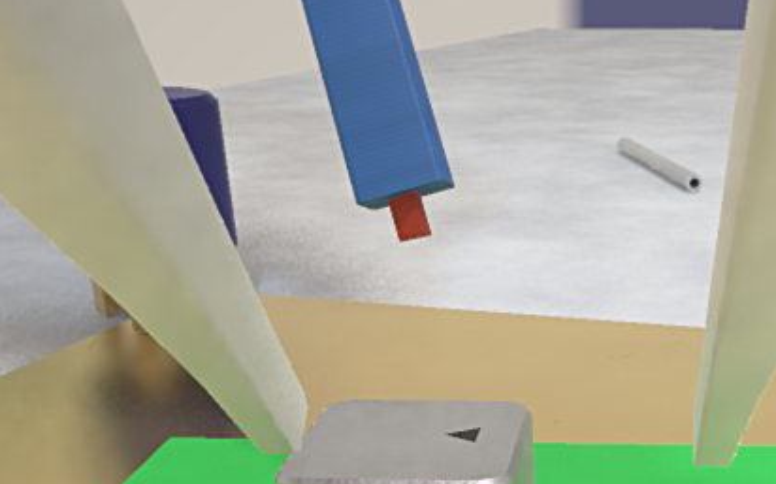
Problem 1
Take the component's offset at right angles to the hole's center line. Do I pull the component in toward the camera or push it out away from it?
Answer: Push it out away from the camera, 2.0 mm.

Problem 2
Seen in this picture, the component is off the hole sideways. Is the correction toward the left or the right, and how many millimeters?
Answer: Toward the right, 4.2 mm

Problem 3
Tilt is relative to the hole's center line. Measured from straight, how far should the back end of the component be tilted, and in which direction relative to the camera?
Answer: 19.2°, toward the camera

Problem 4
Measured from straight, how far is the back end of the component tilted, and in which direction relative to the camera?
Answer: 19.2°, away from the camera

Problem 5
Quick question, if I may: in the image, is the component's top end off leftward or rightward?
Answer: It is off 12.1° leftward.
